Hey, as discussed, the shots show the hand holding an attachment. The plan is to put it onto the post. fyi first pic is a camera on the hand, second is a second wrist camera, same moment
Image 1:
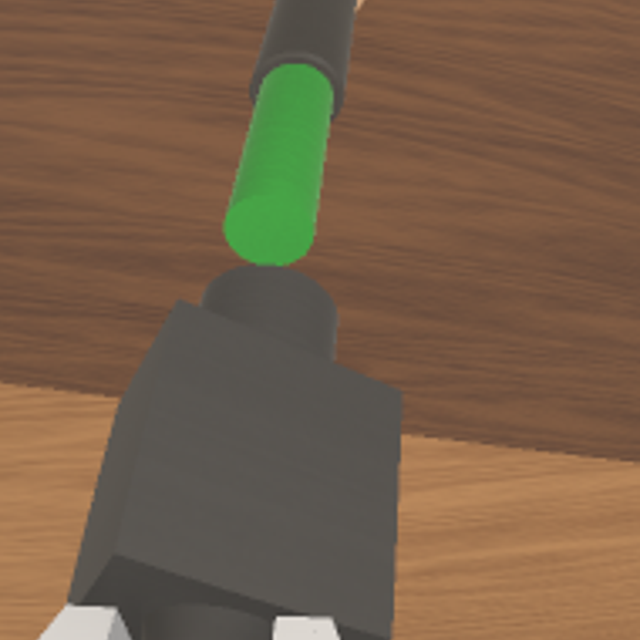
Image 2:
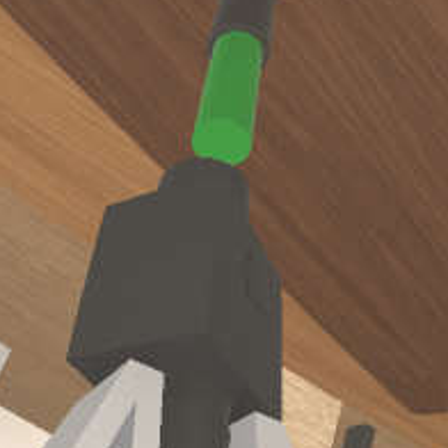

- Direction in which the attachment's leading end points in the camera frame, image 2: [-0.01, -0.71, 0.70]
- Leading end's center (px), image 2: (204, 192)
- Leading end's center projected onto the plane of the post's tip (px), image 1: (283, 231)
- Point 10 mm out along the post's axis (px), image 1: (258, 285)
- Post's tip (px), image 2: (221, 143)
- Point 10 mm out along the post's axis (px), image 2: (215, 179)
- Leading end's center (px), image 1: (268, 314)
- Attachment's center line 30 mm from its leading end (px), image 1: (229, 553)
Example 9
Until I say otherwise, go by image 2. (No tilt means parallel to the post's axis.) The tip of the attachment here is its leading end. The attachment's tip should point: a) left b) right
b
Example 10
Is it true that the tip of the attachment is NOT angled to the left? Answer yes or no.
no
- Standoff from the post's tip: 15 mm
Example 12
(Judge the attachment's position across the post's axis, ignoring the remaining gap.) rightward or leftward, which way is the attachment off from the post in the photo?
leftward
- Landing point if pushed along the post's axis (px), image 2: (214, 138)
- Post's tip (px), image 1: (268, 231)
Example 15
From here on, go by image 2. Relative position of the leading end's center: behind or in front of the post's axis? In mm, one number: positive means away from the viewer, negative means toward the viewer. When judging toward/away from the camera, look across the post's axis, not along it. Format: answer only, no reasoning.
-1
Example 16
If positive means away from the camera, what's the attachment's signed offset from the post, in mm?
-1 mm
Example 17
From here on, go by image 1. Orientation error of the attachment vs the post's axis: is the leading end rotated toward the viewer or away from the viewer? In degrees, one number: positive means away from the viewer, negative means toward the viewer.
-3
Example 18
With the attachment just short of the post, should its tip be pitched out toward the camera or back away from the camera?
Back away from the camera
